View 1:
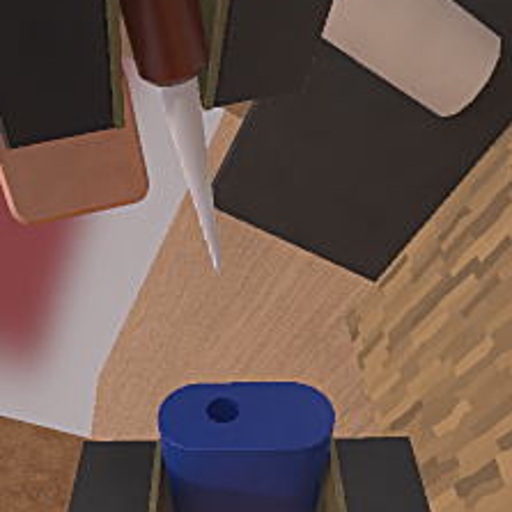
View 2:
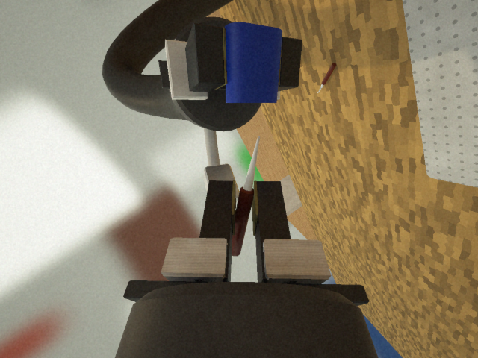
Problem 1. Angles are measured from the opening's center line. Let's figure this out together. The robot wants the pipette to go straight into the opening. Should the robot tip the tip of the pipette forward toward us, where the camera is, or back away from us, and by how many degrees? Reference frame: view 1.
Forward toward us, 4 degrees.
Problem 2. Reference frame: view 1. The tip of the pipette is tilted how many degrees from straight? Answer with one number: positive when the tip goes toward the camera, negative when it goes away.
-4°
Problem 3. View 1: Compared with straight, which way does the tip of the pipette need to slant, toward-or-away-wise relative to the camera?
Toward the camera
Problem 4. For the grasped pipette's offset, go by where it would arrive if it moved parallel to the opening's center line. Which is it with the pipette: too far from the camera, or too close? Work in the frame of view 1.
Too far from the camera, 17.6 mm.
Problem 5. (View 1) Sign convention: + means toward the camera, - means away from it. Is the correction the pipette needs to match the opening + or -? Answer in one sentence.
The correction is +.
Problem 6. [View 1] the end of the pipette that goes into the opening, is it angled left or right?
right
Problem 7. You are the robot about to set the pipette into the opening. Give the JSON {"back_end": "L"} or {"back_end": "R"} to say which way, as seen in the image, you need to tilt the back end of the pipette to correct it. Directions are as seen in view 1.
{"back_end": "R"}
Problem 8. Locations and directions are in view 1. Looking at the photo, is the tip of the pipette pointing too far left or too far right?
It's pointing too far right.
